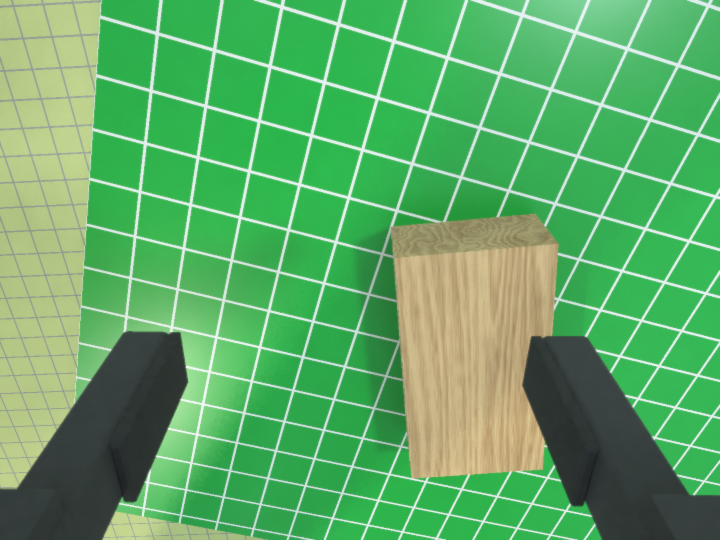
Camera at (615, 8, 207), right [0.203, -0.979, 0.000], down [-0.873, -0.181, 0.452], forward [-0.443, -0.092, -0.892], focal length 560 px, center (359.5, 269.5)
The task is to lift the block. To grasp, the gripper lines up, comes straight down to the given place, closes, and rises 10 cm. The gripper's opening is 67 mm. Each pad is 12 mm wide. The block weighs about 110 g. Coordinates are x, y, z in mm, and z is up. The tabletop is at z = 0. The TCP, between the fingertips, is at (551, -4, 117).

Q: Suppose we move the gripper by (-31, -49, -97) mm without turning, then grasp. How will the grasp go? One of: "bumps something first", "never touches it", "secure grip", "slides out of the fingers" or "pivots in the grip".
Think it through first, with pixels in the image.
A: Open fingertips: (379, 293) and (553, 295)
Their height above the table: 20 mm
Way in: clear.
The fingers overlap it by 9 mm from their tips.
Width at the pads: 58 mm
Once gripped, the pads press on it about 5° from head-on.
Weight: about 110 g
Center of mass: (470, 353), 32 mm horizontally from the middle of where it's gripped
The pads can hold that.
Answer: secure grip

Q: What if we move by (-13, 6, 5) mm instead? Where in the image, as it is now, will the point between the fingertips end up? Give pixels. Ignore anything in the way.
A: (310, 421)

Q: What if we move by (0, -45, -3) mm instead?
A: (567, 385)
